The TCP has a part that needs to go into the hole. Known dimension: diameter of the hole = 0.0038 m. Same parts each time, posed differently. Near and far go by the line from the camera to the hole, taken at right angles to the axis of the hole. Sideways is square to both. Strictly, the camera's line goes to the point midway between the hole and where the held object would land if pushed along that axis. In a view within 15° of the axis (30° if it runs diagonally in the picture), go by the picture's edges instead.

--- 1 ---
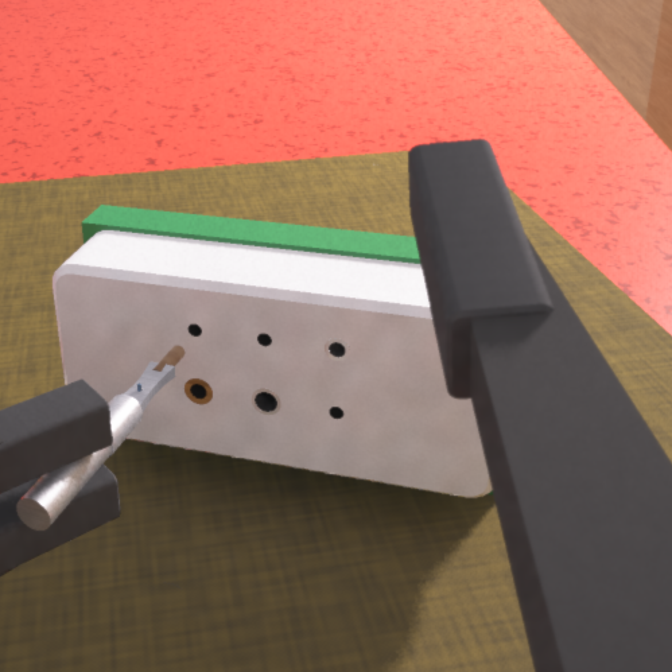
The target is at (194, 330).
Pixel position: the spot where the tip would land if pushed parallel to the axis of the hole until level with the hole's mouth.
(192, 332)

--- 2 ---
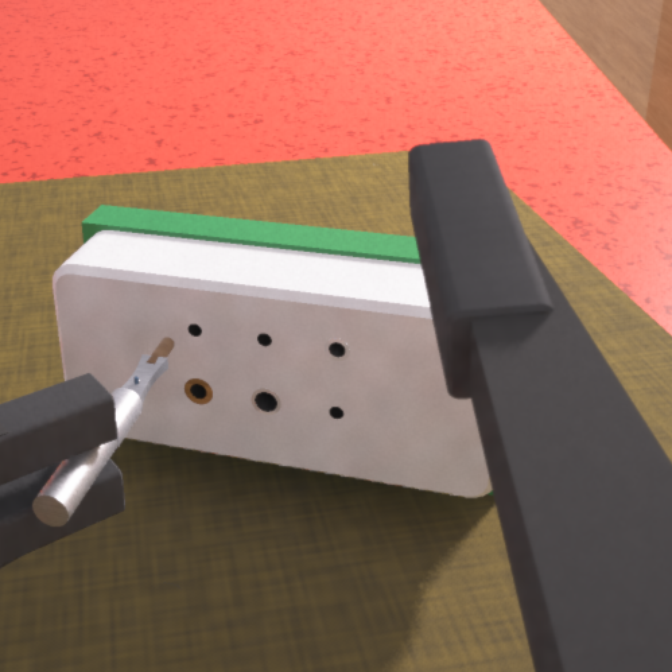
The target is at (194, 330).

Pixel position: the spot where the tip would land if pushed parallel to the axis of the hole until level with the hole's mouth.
(178, 328)

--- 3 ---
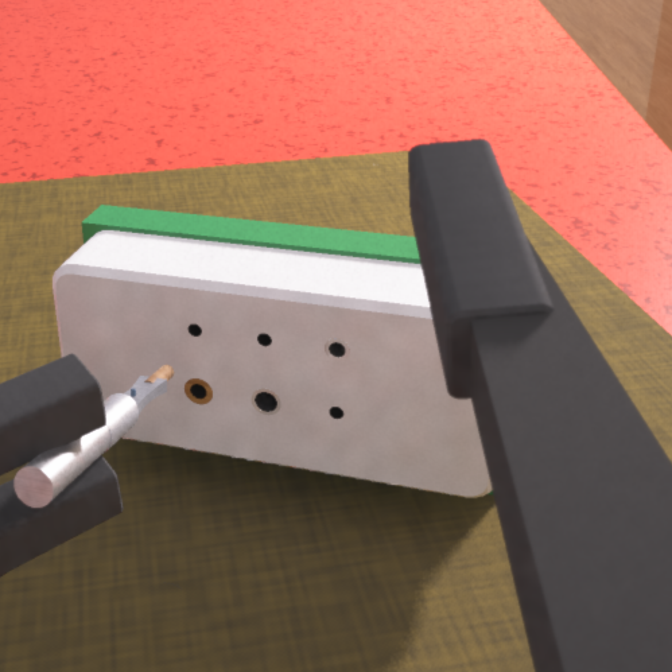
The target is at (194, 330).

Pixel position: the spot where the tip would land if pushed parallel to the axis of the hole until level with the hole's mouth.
(198, 328)

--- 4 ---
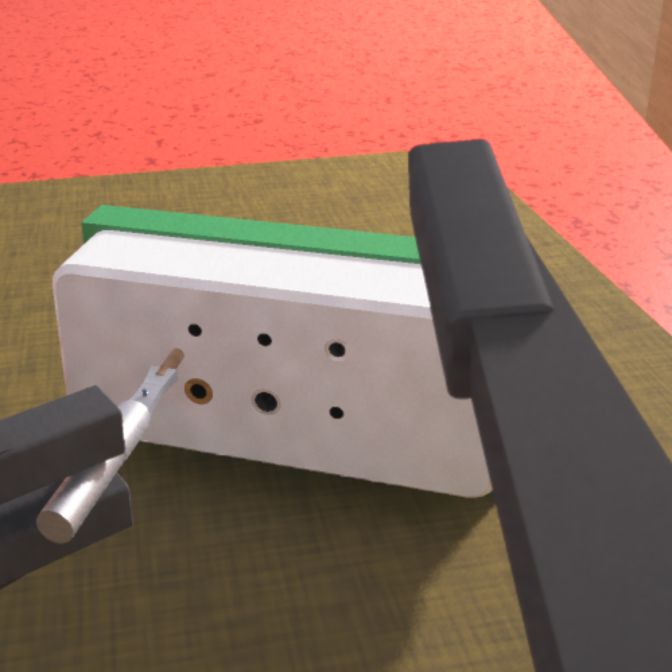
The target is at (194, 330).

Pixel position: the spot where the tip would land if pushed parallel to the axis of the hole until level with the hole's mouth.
(194, 330)

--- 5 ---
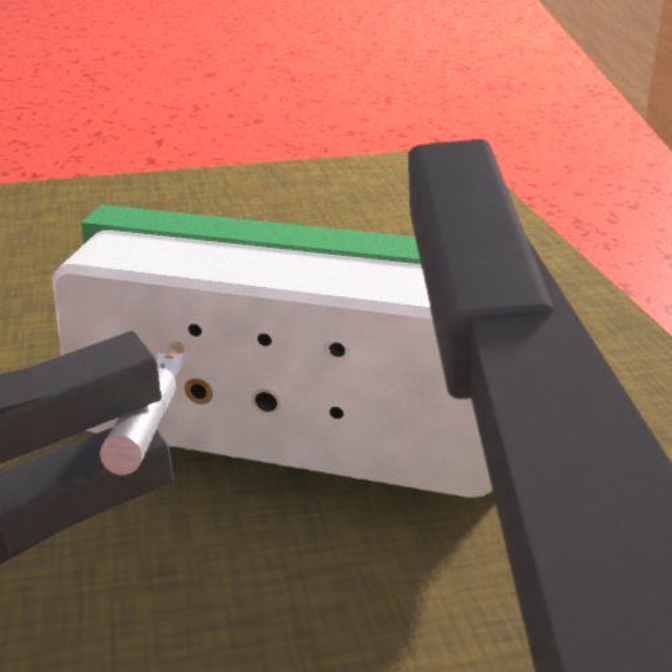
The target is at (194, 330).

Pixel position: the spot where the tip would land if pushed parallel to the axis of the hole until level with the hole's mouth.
(191, 327)

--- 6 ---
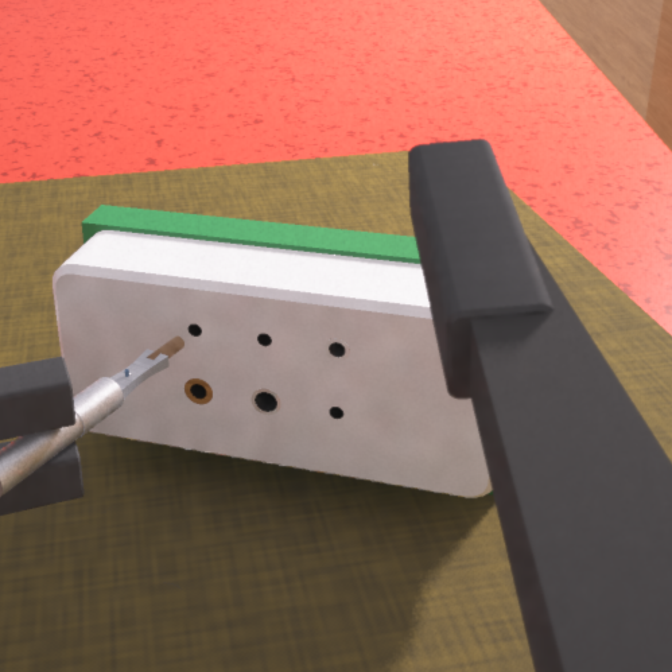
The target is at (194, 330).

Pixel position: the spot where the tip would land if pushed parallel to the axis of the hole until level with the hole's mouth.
(189, 327)

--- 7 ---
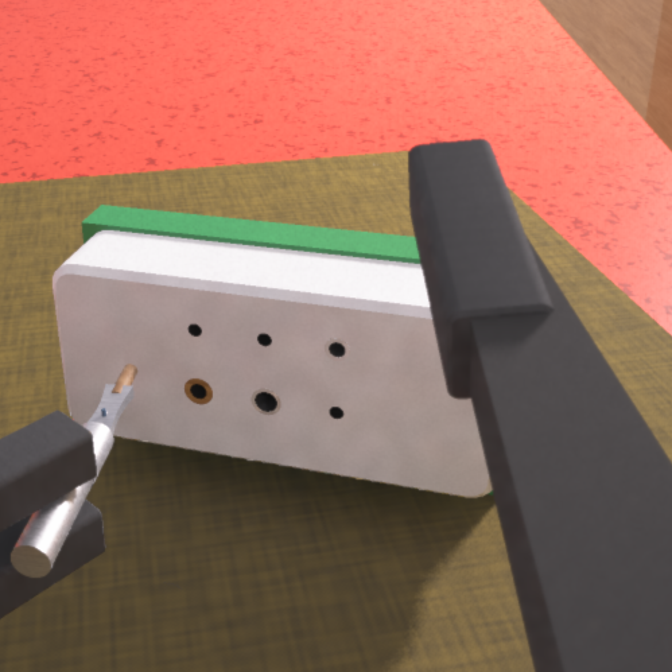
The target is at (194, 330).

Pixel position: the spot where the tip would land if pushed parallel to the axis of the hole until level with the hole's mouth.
(164, 326)

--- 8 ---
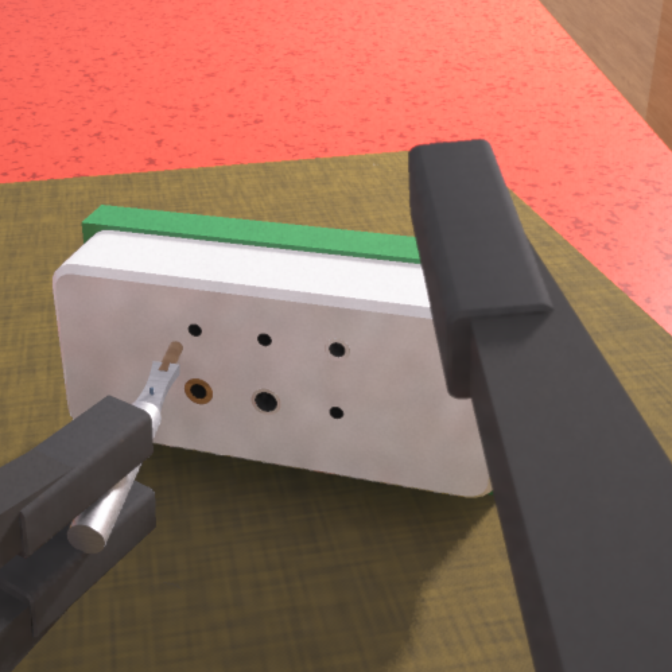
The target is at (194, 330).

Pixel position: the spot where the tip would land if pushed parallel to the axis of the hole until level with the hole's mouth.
(189, 328)
